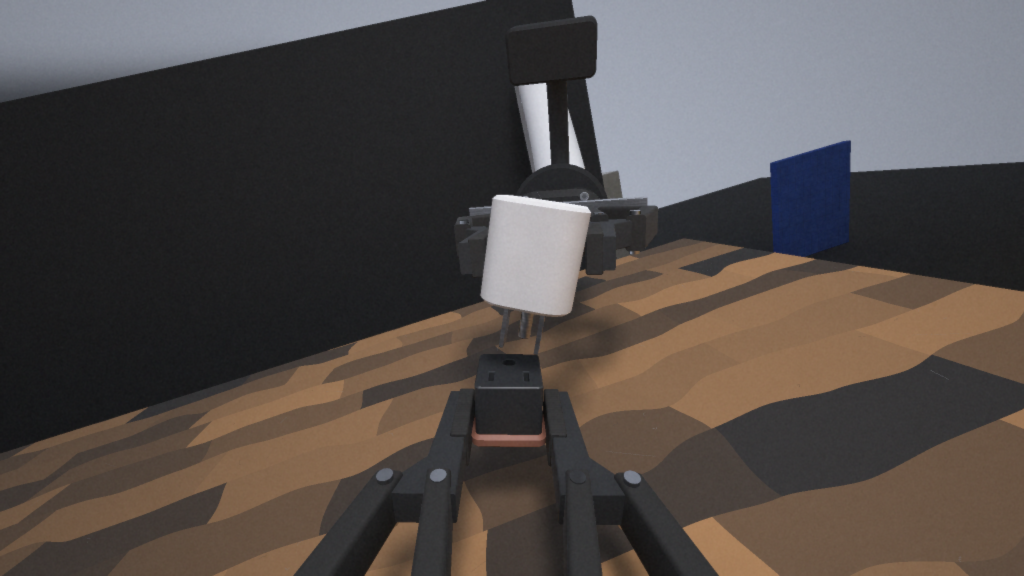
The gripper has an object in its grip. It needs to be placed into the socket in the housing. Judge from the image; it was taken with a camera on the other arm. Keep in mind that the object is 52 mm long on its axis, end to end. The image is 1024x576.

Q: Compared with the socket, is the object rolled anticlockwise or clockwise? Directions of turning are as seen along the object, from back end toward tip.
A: clockwise
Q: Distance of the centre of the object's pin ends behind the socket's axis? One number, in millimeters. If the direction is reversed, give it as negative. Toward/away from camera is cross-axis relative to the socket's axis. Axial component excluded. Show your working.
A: Tip at [521, 342], socket at [509, 369]
Gap along the axis ≈ 9.3 mm
Pushed straight in, it lands at [521, 365]
Its miss has a component of 4.2 px away from the viewer
Scale that way ≈ 1.24 px/mm
Offset = 4.2 / 1.24 = 3.4 mm
=> 3.4
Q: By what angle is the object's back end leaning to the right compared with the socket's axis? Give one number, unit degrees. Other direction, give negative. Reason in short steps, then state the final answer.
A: Tip at [521, 342]
50 mm back along its center line: [543, 208]
If it were straight, that would be at [522, 206]
The difference has a component of 20.7 px to the right
At about 2.95 px/mm, that's 20.7 / 2.95 = 7.0 mm
Its back end leans asin(7.0 / 50) = 8° that way, so its tip points to the left
=> 8
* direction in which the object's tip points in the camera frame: [-0.14, 0.95, 0.28]
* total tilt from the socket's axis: 8°
